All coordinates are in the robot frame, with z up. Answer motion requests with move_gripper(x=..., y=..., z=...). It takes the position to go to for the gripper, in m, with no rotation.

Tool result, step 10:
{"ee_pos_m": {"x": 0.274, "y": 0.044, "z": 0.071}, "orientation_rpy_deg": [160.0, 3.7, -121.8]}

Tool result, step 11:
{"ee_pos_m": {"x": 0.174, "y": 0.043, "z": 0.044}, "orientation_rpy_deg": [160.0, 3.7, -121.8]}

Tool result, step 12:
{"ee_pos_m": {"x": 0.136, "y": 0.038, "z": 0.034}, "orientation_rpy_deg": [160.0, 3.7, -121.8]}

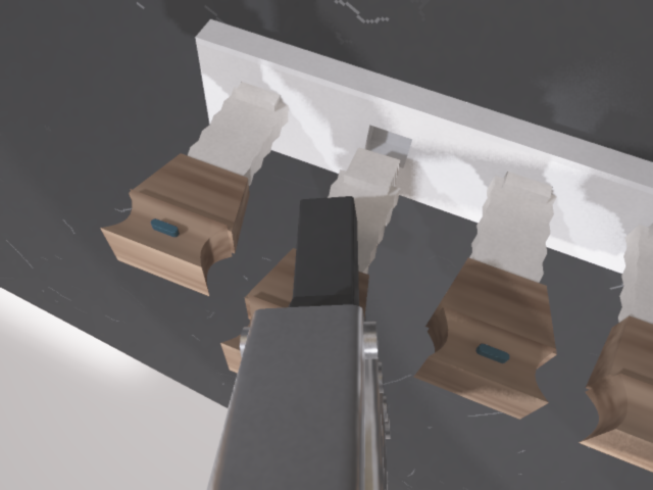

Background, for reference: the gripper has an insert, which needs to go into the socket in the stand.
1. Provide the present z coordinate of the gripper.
0.034 m

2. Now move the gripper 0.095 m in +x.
move_gripper(x=0.231, y=0.038, z=0.034)

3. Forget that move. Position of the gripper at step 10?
{"x": 0.274, "y": 0.044, "z": 0.071}
